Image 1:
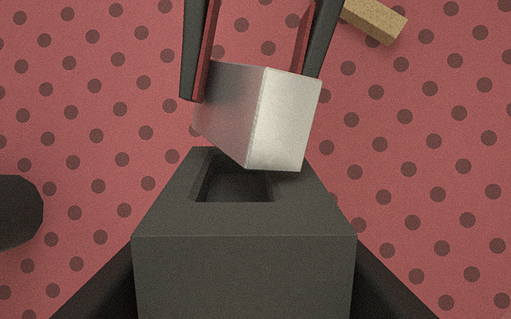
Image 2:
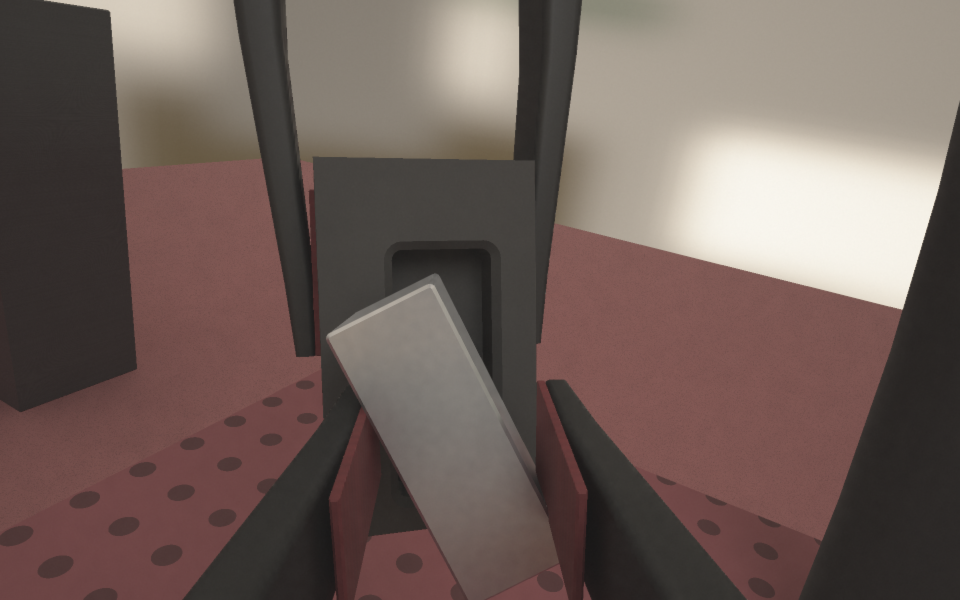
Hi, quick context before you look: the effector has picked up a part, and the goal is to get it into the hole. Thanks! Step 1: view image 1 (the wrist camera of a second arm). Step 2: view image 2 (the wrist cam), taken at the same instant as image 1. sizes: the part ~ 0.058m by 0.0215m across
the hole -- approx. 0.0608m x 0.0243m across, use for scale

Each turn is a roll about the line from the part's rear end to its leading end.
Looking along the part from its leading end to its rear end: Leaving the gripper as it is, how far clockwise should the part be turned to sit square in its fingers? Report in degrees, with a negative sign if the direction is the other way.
-26
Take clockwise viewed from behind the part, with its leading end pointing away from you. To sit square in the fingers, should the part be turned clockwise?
yes
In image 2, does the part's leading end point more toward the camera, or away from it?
away
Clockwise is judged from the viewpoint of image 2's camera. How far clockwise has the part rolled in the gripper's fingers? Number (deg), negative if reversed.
-26
